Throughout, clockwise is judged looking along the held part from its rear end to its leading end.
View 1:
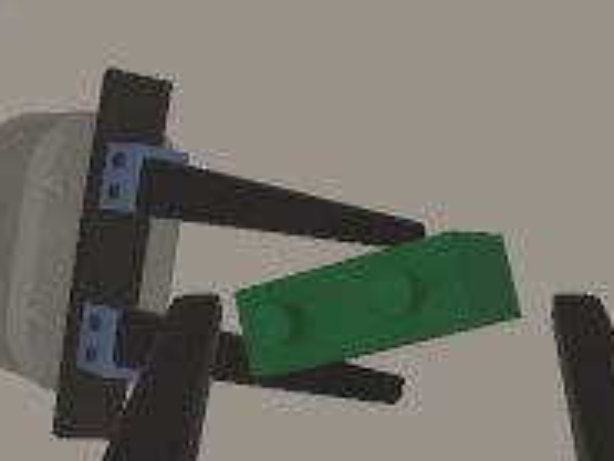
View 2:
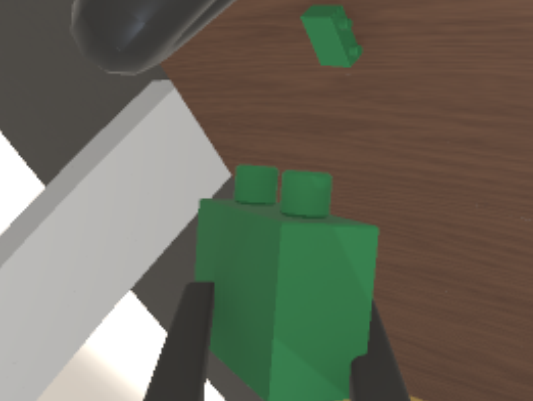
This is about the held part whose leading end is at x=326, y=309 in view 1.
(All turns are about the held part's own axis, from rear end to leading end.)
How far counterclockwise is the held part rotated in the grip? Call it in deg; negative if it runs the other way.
-22
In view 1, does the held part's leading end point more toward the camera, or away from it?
Toward
